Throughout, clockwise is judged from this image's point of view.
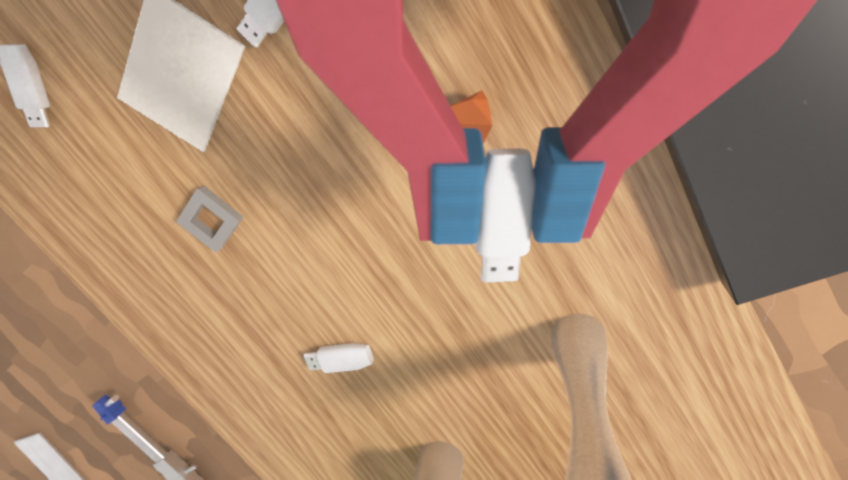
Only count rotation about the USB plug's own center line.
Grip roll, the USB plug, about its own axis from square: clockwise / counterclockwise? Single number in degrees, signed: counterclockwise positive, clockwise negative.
5
